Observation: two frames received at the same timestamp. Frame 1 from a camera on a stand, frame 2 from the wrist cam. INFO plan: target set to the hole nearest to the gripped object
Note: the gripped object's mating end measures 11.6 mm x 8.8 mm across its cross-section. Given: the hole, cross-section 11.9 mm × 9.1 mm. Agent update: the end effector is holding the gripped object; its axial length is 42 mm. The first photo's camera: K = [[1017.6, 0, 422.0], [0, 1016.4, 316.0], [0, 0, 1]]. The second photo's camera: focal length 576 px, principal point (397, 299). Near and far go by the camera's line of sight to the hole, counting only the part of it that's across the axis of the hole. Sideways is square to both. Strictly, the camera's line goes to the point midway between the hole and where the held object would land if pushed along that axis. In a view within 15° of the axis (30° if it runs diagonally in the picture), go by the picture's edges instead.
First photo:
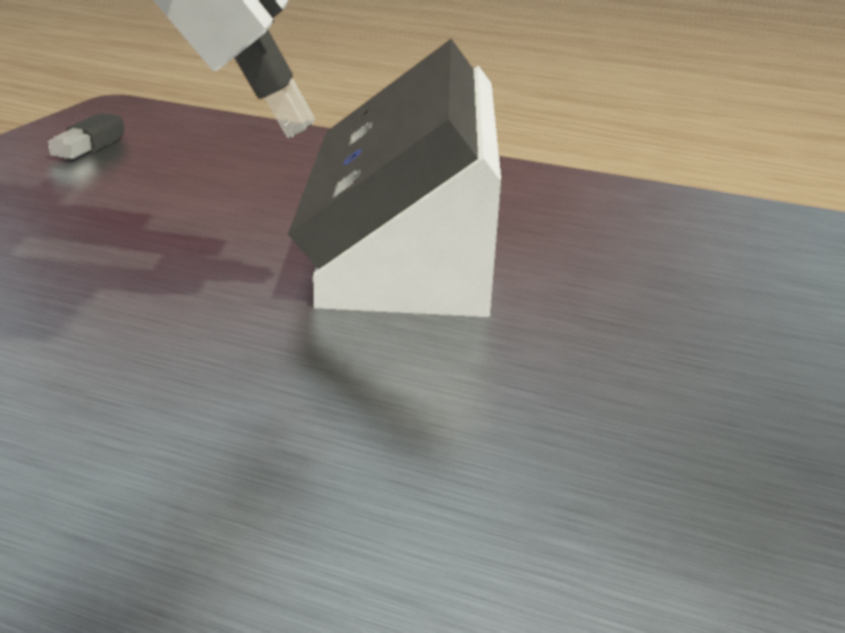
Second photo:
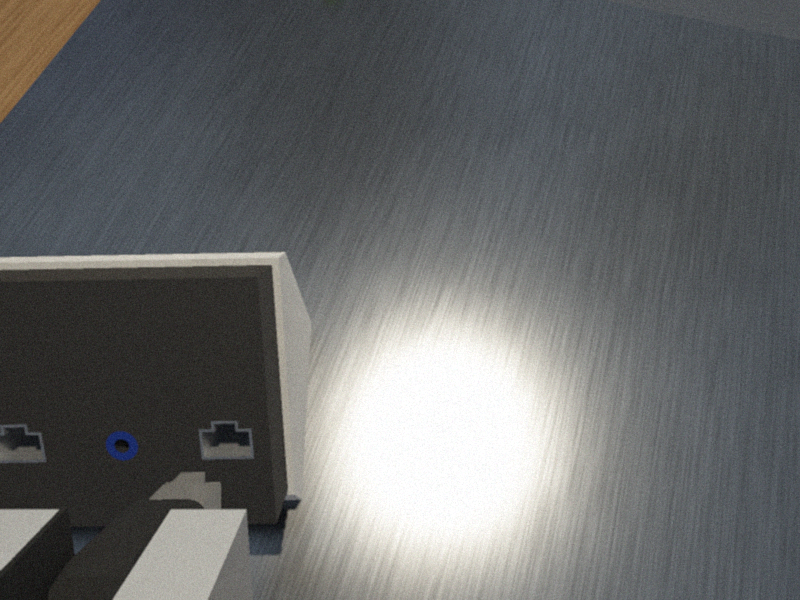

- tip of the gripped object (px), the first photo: (299, 128)
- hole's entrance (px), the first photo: (344, 183)
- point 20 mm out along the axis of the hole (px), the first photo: (306, 137)
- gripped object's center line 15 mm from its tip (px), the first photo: (276, 87)
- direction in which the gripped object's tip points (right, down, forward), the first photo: [0.44, 0.79, 0.43]
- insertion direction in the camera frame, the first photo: [0.60, 0.71, 0.36]
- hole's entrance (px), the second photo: (226, 444)
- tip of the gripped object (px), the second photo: (194, 497)
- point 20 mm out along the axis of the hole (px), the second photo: (200, 487)
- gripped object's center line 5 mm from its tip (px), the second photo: (185, 506)
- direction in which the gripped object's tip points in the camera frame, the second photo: [-0.02, -0.05, 1.00]
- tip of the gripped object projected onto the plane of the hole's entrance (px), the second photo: (225, 444)
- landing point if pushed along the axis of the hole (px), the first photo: (344, 183)
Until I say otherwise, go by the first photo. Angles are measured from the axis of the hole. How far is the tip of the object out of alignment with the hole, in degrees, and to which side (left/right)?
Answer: 10 degrees, left
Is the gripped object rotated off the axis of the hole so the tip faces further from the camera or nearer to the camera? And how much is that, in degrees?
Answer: further, 4 degrees
